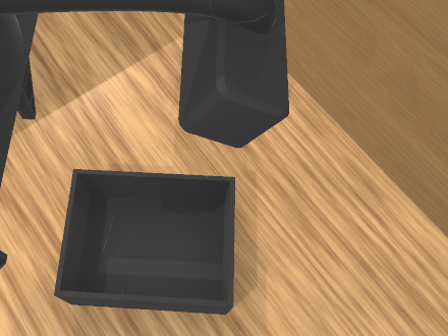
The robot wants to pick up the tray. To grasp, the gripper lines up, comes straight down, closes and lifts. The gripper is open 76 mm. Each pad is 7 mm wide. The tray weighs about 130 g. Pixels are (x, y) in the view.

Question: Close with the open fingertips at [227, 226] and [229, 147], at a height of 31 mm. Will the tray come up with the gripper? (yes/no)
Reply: no
